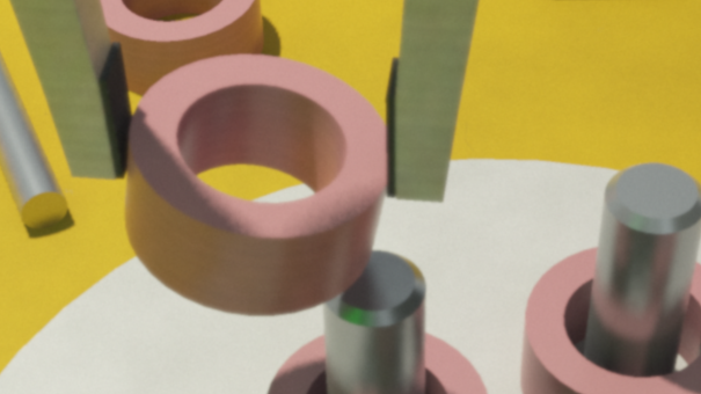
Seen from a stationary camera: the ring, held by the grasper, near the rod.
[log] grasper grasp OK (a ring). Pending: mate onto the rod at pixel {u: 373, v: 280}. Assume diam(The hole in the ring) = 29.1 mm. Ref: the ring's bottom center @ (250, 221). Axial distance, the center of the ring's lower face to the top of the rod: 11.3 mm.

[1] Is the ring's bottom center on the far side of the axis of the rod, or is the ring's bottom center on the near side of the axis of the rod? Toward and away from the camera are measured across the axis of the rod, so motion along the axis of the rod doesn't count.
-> far side

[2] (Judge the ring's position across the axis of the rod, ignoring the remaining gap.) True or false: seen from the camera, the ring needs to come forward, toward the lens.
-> True

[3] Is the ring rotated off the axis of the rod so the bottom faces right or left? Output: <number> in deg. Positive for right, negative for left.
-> -10

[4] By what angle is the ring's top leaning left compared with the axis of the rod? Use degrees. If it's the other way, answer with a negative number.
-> -10

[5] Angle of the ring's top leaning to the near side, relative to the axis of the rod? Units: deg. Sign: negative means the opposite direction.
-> +1
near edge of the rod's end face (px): (376, 310)
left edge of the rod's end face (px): (332, 282)
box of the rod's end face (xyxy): [332, 250, 415, 311]
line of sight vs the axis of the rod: 43 degrees
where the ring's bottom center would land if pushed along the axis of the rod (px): (254, 265)
